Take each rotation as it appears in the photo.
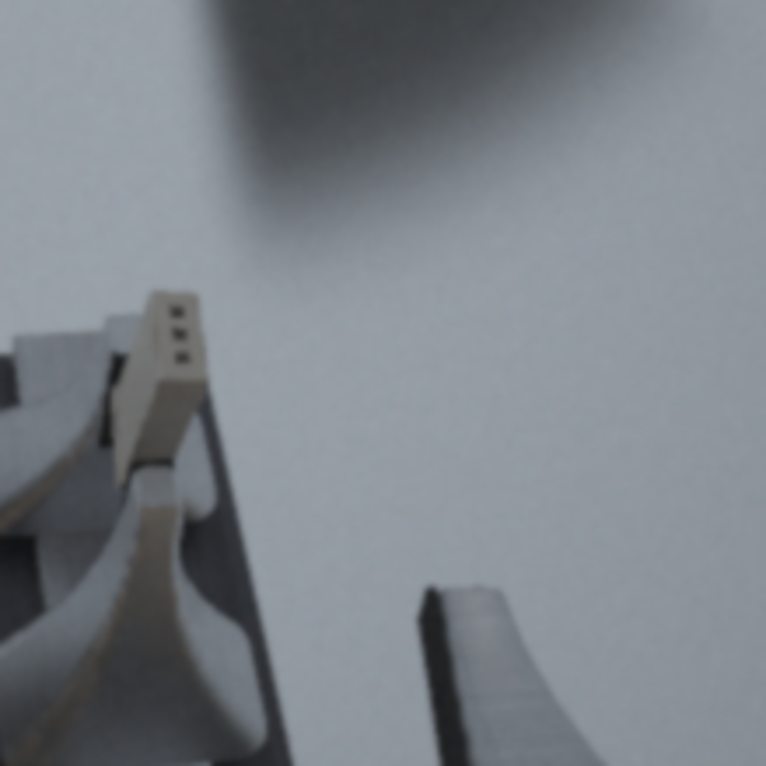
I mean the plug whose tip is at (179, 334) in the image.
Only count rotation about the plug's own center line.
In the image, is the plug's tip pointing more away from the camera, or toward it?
toward
